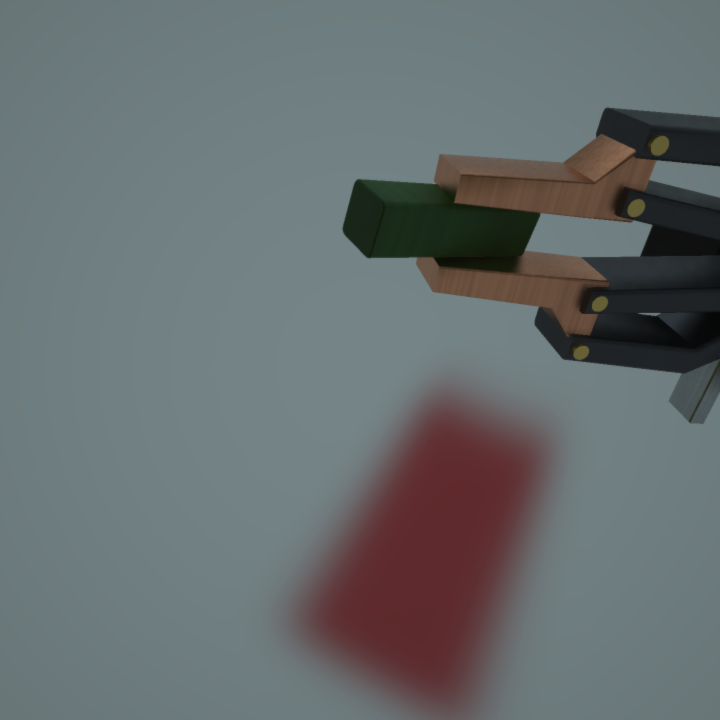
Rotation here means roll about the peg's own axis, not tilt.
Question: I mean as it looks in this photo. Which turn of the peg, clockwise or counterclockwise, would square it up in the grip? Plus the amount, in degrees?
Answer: 6.7 degrees counterclockwise

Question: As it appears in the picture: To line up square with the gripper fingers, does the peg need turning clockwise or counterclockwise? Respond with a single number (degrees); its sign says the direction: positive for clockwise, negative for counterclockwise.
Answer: -6.7
